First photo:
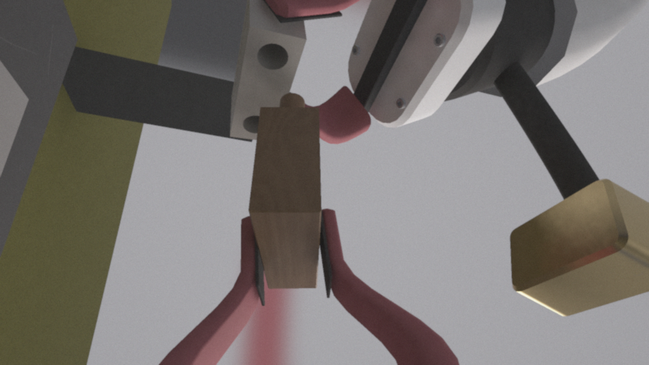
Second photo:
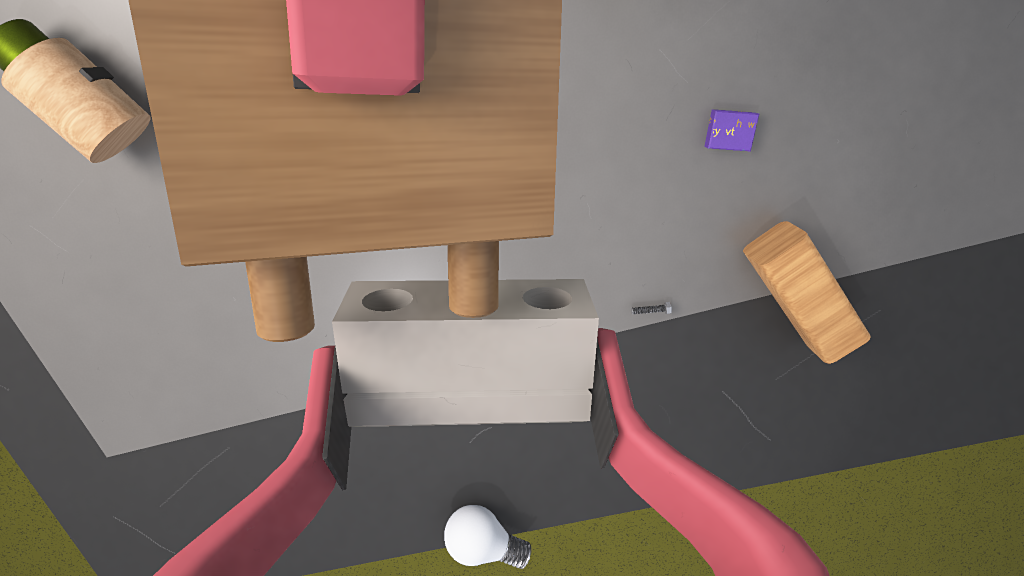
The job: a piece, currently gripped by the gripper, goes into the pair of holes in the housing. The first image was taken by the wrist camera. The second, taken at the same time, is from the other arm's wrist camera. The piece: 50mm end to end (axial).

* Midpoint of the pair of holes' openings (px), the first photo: x=263, y=94
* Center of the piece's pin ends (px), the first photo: x=293, y=132
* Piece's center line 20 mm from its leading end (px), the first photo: x=292, y=175
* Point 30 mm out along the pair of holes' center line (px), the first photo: x=265, y=165
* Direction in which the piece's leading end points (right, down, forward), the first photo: [-0.03, -0.81, 0.59]
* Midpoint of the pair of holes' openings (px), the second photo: x=467, y=298
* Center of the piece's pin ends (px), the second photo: x=384, y=320
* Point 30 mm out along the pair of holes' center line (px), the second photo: x=463, y=135
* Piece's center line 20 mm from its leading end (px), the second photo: x=376, y=197
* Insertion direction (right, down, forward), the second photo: [-0.01, 0.90, 0.43]
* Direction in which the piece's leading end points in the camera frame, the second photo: [-0.01, 0.94, 0.35]
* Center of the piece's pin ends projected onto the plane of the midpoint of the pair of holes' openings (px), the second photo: x=386, y=336
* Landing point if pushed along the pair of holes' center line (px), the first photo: x=293, y=126

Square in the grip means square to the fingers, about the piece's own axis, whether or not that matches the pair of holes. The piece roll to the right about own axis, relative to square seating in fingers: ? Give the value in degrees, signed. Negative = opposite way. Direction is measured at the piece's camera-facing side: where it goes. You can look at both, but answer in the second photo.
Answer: 0

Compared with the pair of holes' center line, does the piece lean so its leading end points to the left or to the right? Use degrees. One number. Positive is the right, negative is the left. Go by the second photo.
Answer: -1

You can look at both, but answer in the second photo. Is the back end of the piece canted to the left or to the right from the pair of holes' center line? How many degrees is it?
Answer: 1° right

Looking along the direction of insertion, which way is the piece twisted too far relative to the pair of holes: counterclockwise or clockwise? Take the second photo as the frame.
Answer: counterclockwise

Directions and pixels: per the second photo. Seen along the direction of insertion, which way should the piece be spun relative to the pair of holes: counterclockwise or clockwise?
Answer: It should be spun clockwise.

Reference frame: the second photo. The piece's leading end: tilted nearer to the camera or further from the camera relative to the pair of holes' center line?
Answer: Nearer

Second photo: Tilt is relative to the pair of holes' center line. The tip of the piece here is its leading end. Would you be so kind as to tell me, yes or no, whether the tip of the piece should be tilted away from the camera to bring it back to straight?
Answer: Yes

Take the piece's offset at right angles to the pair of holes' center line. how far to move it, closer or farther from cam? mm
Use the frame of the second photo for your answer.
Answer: farther, 12 mm

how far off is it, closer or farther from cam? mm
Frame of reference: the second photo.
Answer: closer, 12 mm
